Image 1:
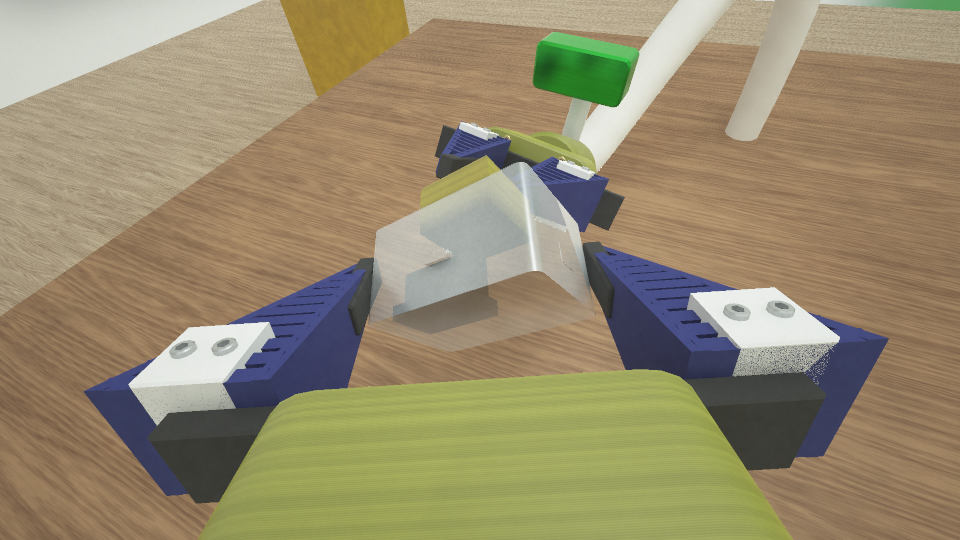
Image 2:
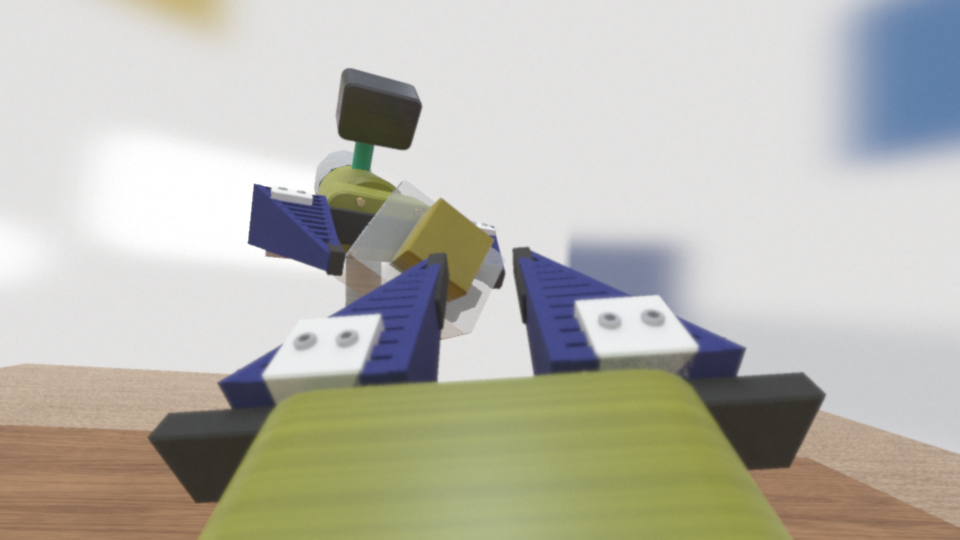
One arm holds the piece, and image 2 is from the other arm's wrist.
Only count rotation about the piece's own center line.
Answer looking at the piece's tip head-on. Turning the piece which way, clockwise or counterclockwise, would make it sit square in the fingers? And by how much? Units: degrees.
counterclockwise, 31°
